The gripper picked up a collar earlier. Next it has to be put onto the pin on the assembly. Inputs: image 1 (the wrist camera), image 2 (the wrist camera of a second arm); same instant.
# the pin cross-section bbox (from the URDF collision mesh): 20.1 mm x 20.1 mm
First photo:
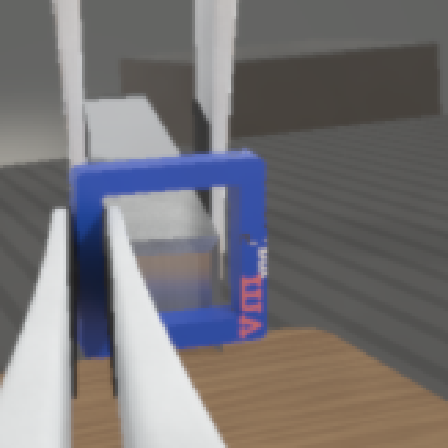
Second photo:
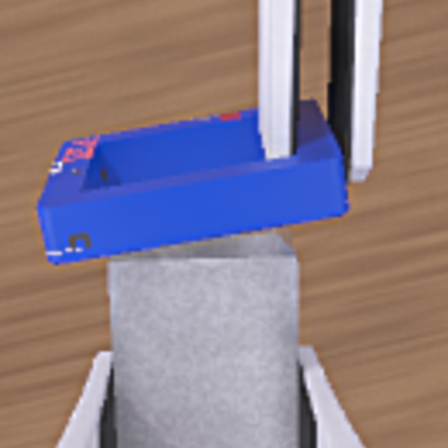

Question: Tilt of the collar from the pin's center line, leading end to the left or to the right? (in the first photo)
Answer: Left
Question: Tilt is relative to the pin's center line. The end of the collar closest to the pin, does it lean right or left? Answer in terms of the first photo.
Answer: It leans left.
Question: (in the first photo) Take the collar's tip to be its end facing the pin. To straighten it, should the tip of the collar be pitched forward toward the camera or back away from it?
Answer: The tip should be pitched back away from the camera.
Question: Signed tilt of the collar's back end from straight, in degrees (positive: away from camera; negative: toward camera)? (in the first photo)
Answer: +3°
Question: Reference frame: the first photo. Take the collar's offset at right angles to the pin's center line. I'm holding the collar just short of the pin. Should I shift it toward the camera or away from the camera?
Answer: I should shift it away from the camera.
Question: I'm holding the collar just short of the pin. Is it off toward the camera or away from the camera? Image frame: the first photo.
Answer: It's off toward the camera.
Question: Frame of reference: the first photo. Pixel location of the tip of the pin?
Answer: [161, 302]
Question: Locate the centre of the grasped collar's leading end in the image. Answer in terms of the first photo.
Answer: [164, 247]
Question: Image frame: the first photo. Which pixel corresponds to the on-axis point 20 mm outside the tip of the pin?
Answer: [177, 350]
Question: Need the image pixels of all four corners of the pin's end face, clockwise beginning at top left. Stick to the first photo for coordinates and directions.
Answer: [109, 257], [210, 252], [212, 346], [113, 352]
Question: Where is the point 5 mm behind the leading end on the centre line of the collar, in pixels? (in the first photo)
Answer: [173, 257]
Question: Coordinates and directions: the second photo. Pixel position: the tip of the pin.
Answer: [201, 214]
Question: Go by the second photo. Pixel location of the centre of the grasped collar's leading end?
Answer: [198, 201]
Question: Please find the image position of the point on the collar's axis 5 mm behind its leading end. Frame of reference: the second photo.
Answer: [189, 155]
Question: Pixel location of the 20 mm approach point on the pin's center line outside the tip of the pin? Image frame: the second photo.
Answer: [196, 37]
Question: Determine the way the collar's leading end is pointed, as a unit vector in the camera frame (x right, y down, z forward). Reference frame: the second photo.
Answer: [0.17, 0.94, 0.29]
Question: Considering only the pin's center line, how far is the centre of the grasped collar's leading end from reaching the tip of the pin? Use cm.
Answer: 0.45 cm
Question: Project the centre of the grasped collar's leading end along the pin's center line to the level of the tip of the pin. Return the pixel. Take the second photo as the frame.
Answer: [199, 242]
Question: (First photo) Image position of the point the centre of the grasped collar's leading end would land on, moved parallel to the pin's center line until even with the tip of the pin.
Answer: [161, 239]
